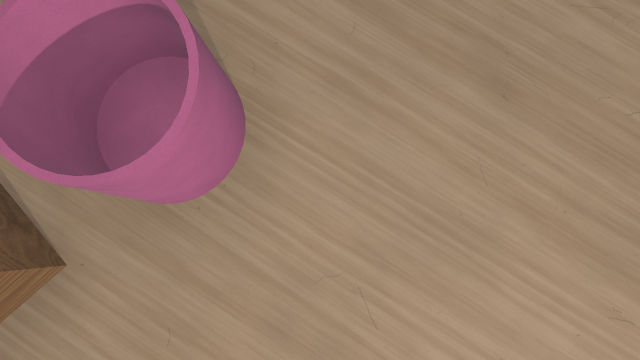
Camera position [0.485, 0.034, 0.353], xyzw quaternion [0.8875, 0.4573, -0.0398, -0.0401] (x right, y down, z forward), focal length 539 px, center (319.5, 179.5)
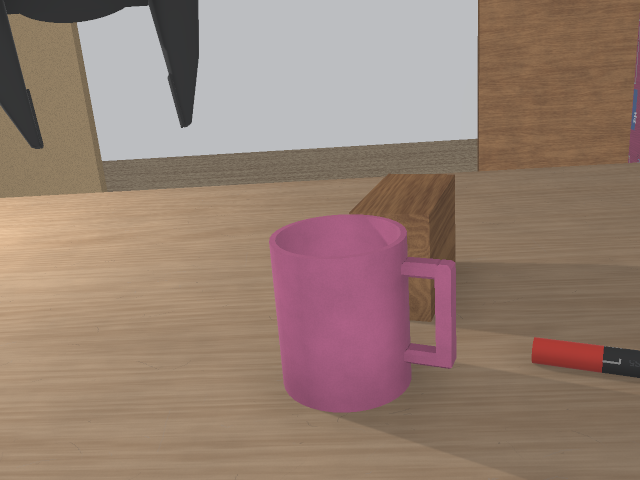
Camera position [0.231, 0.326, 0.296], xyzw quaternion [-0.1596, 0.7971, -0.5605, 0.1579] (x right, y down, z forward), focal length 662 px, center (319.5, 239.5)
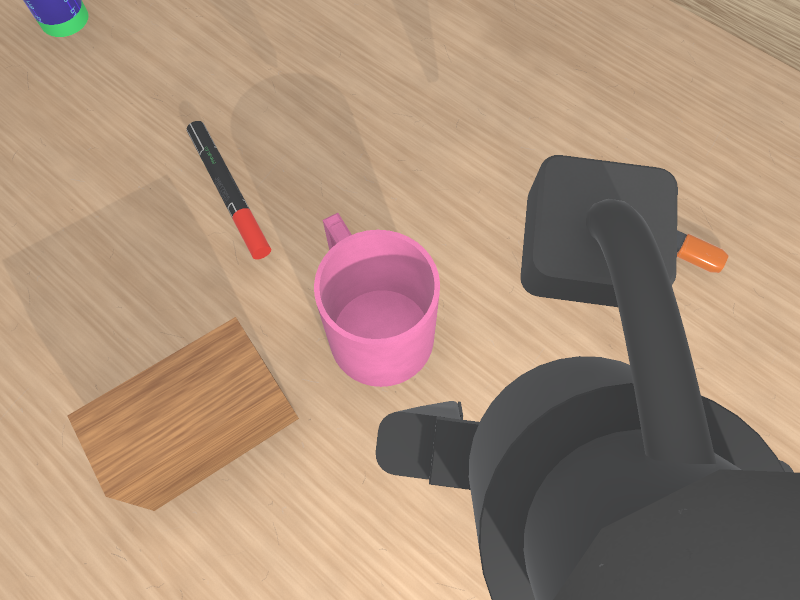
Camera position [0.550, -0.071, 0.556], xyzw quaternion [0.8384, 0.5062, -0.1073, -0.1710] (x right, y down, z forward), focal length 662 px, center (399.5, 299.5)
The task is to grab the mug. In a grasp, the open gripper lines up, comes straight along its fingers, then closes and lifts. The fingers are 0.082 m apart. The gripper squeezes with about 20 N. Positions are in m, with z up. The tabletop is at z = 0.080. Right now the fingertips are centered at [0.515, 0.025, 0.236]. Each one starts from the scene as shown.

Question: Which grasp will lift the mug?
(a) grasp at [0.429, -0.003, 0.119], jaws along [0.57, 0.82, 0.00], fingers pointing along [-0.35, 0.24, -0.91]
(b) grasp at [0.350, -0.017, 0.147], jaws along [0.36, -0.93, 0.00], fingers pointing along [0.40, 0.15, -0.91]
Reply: (b)

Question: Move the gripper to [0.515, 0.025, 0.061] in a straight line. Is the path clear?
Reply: No

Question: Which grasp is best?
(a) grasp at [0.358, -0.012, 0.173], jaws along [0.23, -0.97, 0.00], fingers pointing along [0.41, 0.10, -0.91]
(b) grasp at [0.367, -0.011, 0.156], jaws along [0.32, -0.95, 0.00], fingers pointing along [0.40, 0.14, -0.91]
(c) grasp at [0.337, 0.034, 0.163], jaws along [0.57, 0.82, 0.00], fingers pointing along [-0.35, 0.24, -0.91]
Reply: (b)

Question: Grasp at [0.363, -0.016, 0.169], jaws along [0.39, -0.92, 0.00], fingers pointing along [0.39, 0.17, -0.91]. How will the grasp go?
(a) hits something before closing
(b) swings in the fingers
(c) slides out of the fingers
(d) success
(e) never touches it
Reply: c

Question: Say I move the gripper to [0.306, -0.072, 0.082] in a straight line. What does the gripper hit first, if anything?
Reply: The mug

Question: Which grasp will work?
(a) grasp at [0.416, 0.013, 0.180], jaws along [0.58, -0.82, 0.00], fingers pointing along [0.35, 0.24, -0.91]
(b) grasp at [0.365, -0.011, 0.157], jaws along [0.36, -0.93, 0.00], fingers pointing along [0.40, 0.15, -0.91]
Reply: (b)

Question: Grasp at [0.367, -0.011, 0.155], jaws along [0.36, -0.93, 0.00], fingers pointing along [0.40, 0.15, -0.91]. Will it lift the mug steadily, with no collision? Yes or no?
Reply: Yes

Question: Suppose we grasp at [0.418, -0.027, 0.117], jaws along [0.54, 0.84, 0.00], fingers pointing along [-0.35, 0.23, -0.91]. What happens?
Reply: A finger hits the block on the way in.
